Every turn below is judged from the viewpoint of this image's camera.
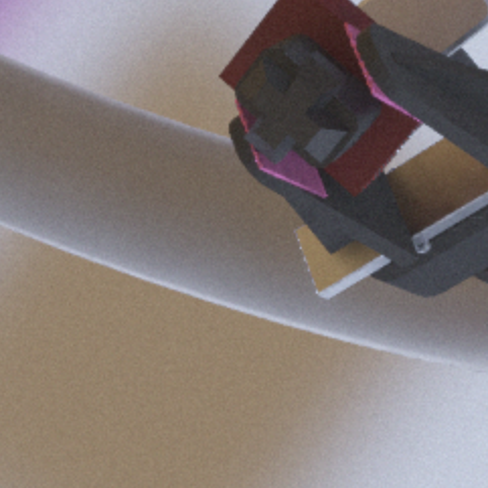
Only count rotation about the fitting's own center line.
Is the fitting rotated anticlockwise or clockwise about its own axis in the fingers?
anticlockwise
